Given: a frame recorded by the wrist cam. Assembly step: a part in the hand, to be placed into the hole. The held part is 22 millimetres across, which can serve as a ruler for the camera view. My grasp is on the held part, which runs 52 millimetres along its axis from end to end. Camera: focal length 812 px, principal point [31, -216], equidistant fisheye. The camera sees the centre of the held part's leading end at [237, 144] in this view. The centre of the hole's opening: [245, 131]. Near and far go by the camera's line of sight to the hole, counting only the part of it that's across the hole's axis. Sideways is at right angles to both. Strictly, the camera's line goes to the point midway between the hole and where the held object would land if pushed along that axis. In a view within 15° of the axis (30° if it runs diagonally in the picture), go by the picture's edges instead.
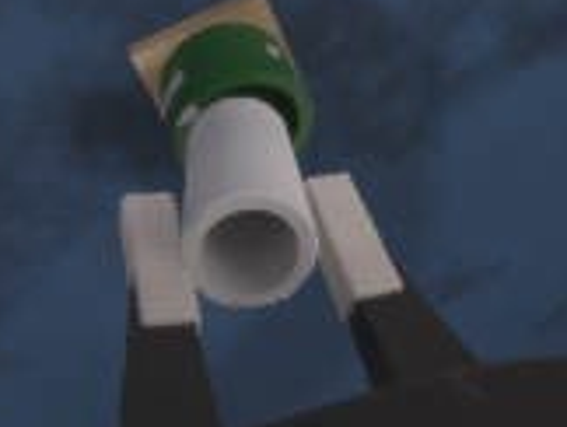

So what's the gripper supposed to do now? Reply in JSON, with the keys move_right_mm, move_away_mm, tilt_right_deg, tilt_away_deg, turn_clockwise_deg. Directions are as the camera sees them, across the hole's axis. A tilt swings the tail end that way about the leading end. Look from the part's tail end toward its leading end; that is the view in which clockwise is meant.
{"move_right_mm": 2.6, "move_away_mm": 5.3, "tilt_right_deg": 5, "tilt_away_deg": 21, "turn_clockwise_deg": 0}
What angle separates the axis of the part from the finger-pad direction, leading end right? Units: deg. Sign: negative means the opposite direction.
13
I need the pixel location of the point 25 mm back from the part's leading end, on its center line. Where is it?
[242, 188]
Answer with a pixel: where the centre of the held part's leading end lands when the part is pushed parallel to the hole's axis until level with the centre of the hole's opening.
[227, 119]
